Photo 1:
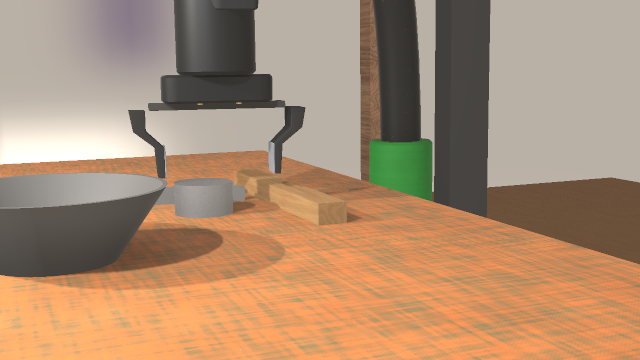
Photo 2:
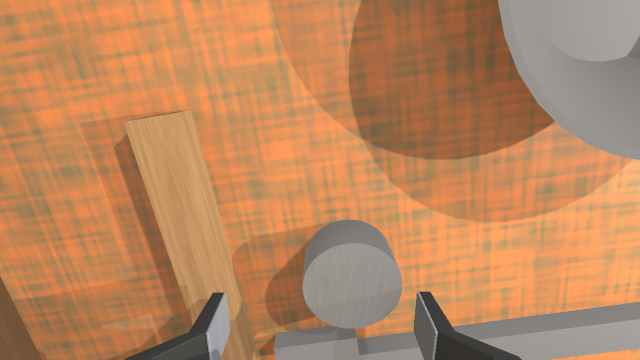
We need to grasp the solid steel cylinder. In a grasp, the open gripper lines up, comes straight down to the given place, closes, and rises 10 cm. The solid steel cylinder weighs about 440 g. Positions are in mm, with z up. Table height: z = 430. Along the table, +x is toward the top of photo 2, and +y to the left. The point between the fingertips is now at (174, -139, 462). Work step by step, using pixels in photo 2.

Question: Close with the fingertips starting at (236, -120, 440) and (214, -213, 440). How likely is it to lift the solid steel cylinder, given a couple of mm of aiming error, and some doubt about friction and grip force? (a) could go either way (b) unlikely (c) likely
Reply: Open fingertips: (285, 182) and (458, 221)
Their height above the table: 10 mm
Way in: clear.
Between the pads: nothing. They close 4 mm to the side of it.
Answer: b
